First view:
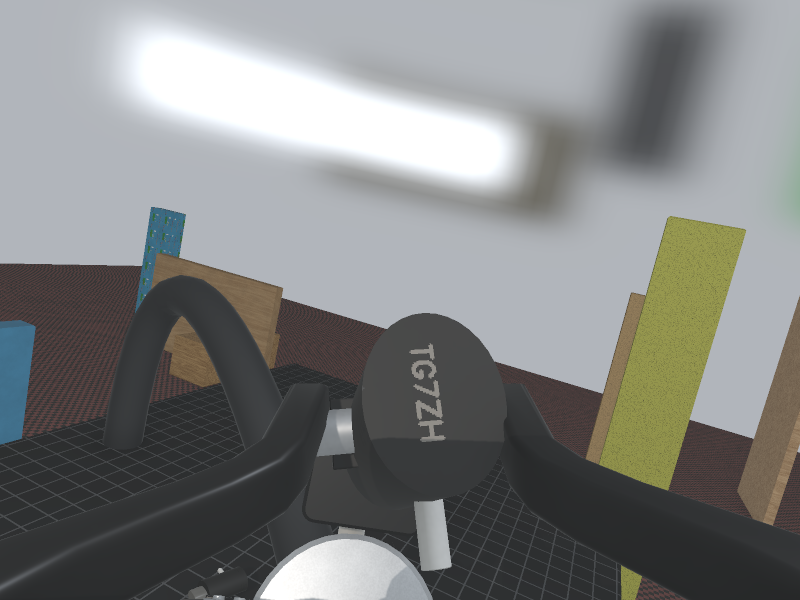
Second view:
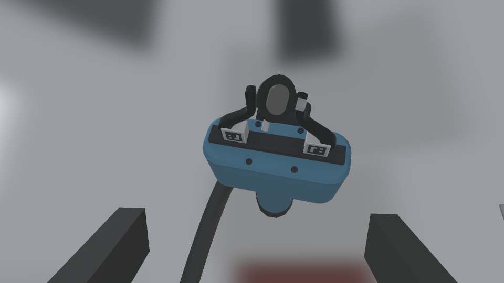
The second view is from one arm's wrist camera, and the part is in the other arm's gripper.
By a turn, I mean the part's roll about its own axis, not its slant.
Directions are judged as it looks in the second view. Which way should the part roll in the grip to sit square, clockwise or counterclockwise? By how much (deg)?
counterclockwise, 6.6 degrees
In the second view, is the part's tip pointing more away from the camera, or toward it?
toward
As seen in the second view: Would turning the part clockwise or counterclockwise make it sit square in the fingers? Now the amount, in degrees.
counterclockwise, 6.6 degrees
